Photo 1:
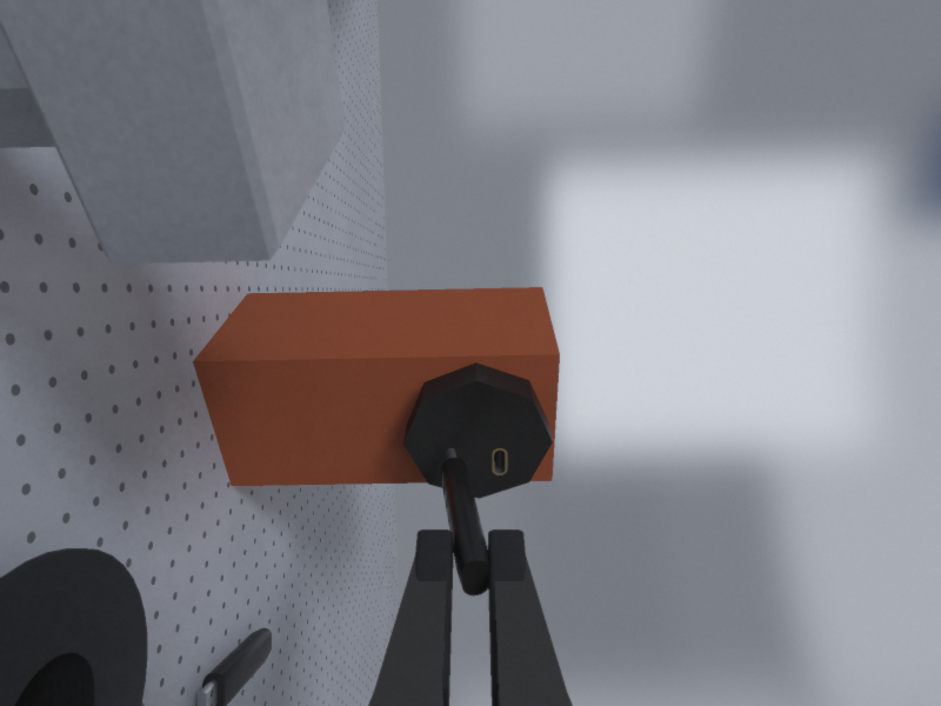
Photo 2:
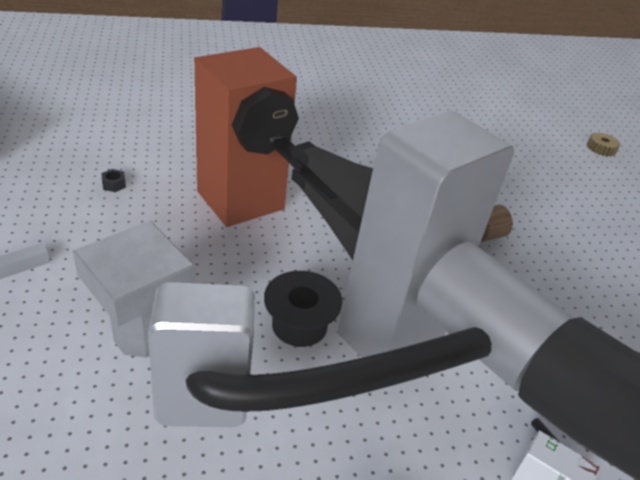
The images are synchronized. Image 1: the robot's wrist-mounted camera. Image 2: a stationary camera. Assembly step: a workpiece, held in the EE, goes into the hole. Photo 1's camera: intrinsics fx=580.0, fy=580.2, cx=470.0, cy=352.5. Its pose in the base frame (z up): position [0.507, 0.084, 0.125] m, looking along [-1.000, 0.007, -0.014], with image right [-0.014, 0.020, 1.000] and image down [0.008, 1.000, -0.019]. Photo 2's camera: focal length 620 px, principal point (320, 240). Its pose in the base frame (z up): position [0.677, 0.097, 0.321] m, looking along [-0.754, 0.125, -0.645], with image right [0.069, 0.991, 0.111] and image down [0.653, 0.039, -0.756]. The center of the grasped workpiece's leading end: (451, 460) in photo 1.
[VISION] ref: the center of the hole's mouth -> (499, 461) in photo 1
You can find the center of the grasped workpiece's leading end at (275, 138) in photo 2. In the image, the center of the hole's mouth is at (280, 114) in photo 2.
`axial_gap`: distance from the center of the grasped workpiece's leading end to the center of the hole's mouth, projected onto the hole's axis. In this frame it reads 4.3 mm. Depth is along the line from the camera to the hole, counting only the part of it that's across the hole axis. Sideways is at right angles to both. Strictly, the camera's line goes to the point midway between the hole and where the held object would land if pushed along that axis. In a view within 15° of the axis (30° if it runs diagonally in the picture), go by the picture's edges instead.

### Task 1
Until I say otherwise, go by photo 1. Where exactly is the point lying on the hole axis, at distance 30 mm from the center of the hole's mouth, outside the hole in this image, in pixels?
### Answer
(504, 541)
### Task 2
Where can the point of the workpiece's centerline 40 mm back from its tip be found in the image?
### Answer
(471, 558)
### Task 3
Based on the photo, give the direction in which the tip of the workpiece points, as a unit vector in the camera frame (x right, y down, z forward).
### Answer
[-0.14, -0.38, 0.92]
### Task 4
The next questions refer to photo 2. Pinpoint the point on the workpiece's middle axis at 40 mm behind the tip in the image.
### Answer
(303, 164)
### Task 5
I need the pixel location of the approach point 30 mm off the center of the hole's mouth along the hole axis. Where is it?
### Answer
(306, 137)
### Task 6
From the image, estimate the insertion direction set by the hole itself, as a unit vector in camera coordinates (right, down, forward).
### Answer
[-0.55, -0.59, 0.59]
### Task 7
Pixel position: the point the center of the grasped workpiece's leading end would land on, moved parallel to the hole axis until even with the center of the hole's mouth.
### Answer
(272, 135)
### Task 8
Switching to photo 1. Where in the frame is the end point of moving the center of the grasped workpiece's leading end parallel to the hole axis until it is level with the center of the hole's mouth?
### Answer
(451, 450)
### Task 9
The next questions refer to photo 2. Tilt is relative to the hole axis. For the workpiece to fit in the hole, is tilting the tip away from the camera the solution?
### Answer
No
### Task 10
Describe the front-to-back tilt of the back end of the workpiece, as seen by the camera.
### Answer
Leaning toward the camera
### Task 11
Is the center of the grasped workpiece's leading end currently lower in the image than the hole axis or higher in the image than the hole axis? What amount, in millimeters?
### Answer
Lower, 13.1 mm
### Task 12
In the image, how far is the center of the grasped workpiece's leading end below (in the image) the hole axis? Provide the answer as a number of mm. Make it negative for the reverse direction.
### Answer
13.1
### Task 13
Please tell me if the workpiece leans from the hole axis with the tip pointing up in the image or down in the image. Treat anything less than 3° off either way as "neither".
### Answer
neither
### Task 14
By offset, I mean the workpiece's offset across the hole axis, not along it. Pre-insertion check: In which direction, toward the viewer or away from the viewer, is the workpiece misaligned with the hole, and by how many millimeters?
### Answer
Away from the viewer, 7.0 mm
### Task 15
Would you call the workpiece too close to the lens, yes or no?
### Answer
No
